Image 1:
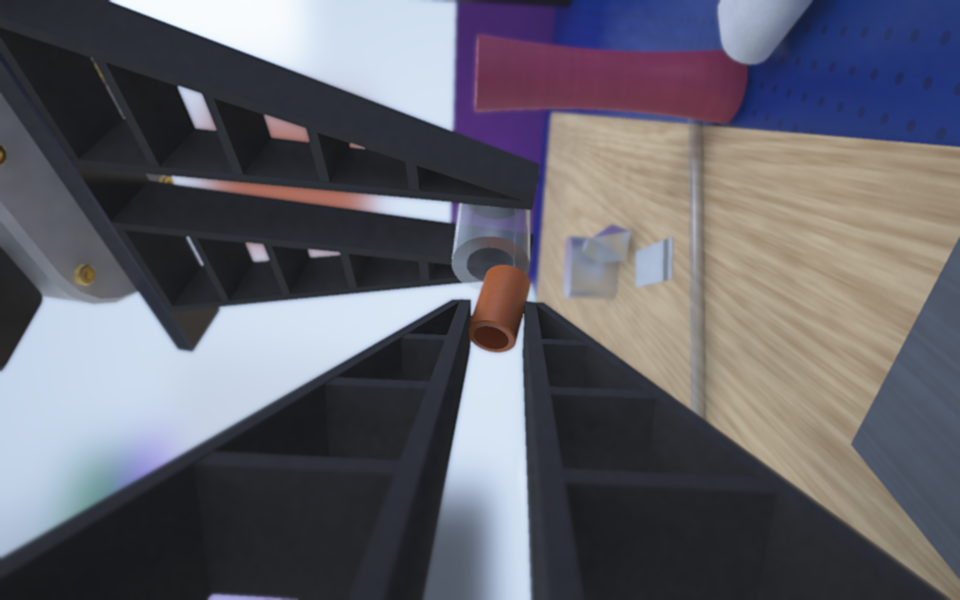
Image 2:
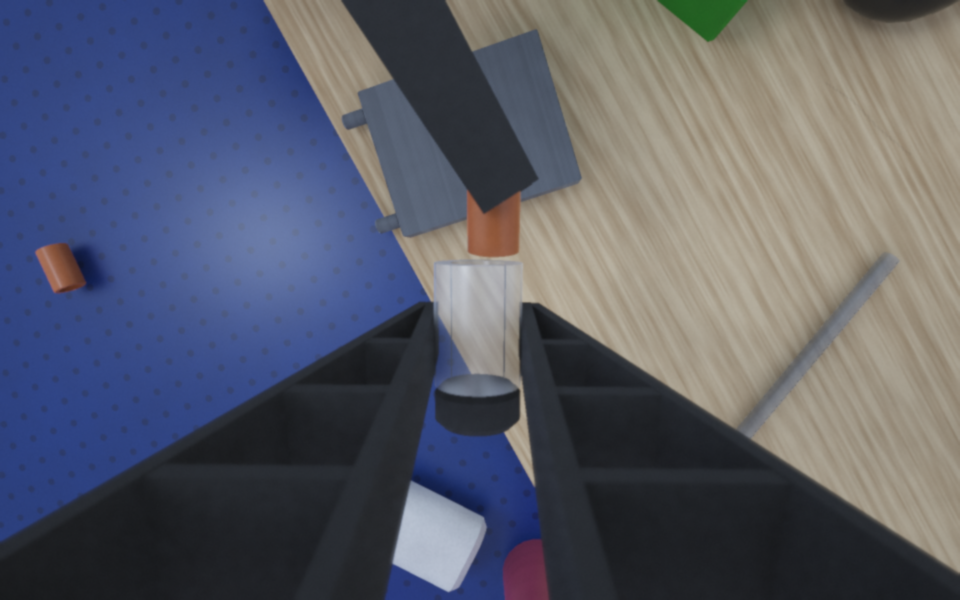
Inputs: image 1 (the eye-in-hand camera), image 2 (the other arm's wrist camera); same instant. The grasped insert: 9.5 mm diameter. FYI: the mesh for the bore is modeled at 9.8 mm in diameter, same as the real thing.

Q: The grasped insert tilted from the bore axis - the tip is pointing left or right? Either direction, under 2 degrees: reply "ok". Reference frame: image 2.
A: ok
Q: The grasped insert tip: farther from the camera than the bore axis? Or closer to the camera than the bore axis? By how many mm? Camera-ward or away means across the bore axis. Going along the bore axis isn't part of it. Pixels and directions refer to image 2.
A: 3.6 mm farther
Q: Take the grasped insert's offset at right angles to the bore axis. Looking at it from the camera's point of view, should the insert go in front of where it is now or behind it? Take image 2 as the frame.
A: front
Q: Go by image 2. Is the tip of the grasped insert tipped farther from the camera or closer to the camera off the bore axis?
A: farther
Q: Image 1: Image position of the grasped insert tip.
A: x=507, y=282
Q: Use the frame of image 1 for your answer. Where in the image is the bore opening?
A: x=490, y=265
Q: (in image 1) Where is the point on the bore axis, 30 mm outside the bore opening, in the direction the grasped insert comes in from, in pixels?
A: x=482, y=392
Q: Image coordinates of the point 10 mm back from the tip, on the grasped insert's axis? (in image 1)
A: x=496, y=319
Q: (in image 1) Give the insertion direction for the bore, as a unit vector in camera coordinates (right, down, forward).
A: [0.05, -0.75, 0.66]
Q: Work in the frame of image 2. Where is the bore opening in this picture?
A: x=478, y=262
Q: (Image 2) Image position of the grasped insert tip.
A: x=493, y=250
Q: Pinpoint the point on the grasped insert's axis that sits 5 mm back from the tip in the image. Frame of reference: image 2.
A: x=493, y=223
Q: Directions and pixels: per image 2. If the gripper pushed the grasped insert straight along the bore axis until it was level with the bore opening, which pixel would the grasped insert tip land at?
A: x=493, y=261
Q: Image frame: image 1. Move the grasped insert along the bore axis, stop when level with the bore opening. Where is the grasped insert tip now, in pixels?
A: x=508, y=275
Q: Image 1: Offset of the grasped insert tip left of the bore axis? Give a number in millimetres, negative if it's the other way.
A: -3.6
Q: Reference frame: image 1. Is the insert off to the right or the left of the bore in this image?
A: The right
